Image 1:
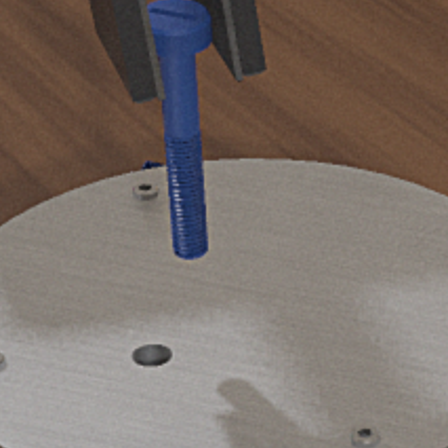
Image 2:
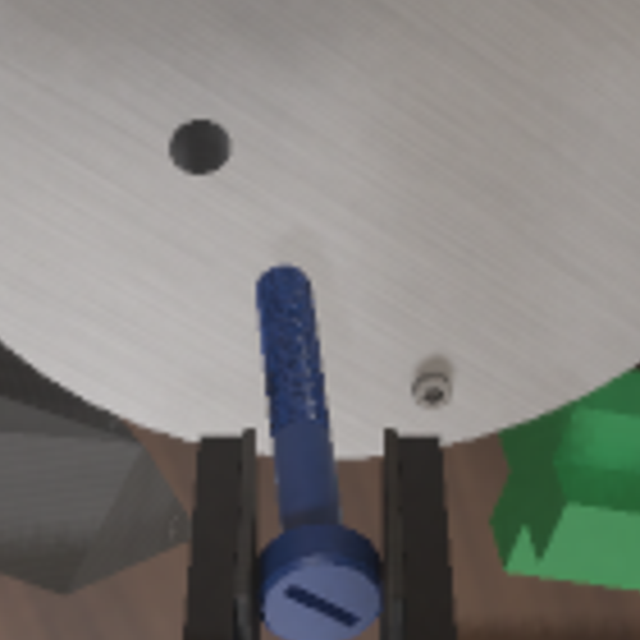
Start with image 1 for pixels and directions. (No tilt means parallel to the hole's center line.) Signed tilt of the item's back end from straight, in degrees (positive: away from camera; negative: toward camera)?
-4°
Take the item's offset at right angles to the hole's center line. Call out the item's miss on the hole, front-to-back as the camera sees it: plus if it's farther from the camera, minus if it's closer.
-2 mm
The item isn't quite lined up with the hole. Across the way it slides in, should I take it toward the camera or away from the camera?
away
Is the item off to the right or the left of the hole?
It's off to the right.
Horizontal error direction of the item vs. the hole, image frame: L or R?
R
